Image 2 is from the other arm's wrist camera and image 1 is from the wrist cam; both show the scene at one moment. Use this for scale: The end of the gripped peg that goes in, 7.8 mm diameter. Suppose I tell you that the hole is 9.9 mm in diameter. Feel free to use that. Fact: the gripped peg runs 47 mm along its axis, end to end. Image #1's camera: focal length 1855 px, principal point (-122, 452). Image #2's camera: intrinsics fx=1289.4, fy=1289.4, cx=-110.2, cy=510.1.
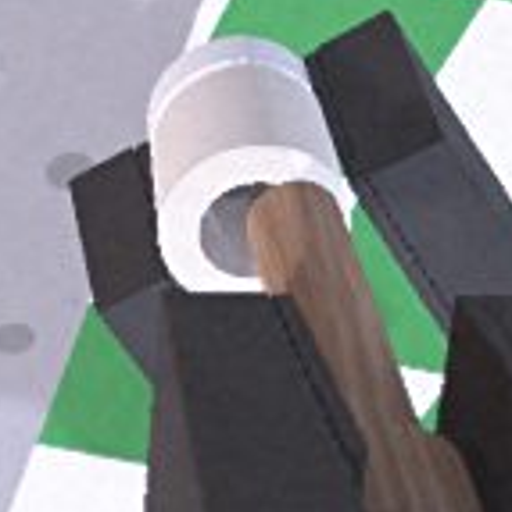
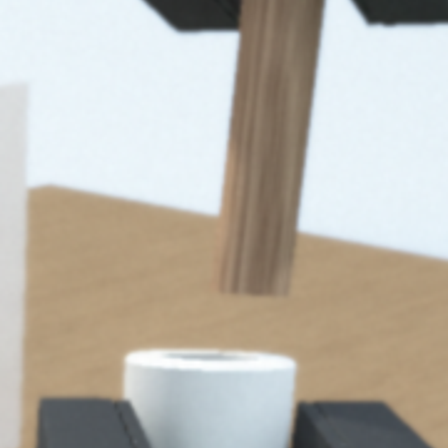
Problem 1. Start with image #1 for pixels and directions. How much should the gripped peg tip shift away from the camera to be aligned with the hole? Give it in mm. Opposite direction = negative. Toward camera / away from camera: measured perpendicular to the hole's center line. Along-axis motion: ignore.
3.9
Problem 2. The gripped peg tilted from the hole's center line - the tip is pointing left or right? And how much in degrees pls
left, 3°
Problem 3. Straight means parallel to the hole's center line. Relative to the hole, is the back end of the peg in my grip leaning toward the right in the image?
Yes
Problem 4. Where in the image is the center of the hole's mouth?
(254, 231)
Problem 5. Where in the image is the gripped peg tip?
(293, 221)
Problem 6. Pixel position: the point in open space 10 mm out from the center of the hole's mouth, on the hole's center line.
(265, 291)
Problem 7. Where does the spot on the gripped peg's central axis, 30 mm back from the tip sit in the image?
(360, 427)
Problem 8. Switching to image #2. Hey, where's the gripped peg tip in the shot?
(249, 294)
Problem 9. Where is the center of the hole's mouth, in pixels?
(209, 357)
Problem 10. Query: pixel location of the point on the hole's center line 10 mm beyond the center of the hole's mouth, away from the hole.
(215, 256)
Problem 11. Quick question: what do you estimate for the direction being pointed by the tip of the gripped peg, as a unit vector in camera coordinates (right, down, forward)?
[-0.06, 0.97, 0.22]
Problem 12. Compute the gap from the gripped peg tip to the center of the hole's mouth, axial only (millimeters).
6.3 mm
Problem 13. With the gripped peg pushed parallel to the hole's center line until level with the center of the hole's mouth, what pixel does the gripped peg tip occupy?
(245, 355)
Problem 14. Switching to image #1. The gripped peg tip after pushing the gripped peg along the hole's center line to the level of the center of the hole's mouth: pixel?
(285, 185)
